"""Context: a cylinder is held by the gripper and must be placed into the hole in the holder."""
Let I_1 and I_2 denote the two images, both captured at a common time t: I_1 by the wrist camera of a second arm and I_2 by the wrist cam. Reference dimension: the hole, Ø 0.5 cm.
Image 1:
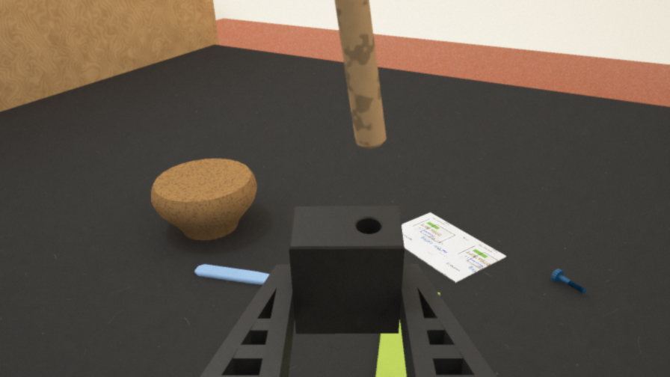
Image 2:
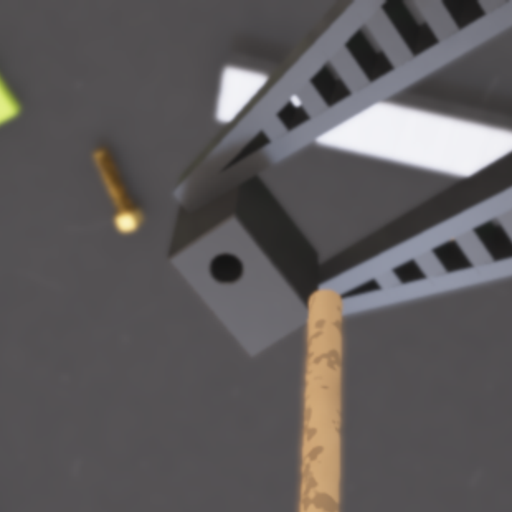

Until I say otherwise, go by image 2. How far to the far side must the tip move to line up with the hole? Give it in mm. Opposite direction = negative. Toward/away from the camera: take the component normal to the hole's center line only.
11.1
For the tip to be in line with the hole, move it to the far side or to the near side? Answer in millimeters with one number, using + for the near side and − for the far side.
-11.1
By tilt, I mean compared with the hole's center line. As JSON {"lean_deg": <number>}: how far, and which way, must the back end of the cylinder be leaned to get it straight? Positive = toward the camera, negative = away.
{"lean_deg": 11}
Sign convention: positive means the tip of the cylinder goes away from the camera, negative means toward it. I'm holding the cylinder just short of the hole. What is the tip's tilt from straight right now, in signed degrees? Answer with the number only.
-11
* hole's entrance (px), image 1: (368, 225)
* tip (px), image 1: (371, 143)
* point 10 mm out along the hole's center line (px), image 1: (369, 183)
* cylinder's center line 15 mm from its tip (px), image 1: (357, 38)
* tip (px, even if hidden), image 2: (325, 300)
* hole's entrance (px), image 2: (226, 269)
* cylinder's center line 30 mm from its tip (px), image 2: (321, 462)
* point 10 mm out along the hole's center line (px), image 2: (222, 298)
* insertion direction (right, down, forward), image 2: [0.01, -0.54, 0.84]
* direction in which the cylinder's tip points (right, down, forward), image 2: [0.03, -0.68, 0.73]
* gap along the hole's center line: 29.5 mm
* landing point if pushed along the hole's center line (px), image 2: (325, 209)
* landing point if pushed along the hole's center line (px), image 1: (367, 291)
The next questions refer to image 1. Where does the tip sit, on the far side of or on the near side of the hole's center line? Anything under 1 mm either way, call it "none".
near side
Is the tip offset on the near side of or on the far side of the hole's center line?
near side
